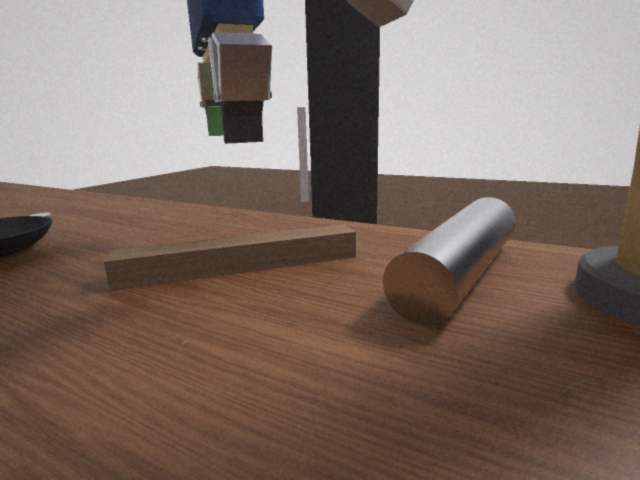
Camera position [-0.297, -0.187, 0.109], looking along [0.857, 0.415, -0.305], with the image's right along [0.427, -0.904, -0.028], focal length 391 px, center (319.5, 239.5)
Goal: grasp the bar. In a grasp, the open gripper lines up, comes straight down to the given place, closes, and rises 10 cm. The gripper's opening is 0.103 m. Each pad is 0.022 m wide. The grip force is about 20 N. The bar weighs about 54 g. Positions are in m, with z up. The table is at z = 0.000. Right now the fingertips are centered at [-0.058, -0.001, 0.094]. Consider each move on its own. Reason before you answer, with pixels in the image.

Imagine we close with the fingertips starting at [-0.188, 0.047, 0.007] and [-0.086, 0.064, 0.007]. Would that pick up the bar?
Open fingertips: [34, 311] and [155, 251]
Their height above the table: 0.007 m
Way in: clear.
The fingers overlap it by 0.014 m from their tips.
They meet a corner or a slope.
That's too steep for friction to hold.
Answer: No.

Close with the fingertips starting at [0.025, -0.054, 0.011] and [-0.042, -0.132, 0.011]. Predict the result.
Open fingertips: [342, 225] and [410, 259]
Their height above the table: 0.011 m
Way in: a finger hits the steel rod at [433, 231].
Answer: A finger hits the steel rod on the way in.

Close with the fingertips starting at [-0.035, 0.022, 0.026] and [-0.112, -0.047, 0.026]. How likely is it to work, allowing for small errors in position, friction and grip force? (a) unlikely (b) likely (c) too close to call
Open fingertips: [233, 218] and [247, 257]
Their height above the table: 0.026 m
Way in: clear.
Between the pads: nothing. They close 0.004 m short of it.
Answer: a

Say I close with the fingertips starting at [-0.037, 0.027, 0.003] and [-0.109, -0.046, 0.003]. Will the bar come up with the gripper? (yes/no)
Open fingertips: [230, 243] and [251, 289]
Their height above the table: 0.003 m
Way in: clear.
The fingers overlap it by 0.018 m from their tips.
Width at the pads: 0.024 m
Once gripped, the pads press on it head-on.
Weight: about 54 g
Center of mass: [240, 254], 0.001 m horizontally from the middle of where it's gripped
The pads can hold that.
Answer: yes

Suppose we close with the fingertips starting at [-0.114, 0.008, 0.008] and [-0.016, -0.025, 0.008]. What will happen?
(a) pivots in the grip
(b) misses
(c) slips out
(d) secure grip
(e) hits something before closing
Open fingertips: [182, 273] and [292, 237]
Their height above the table: 0.008 m
Way in: a finger hits the bar at [171, 252].
Answer: e
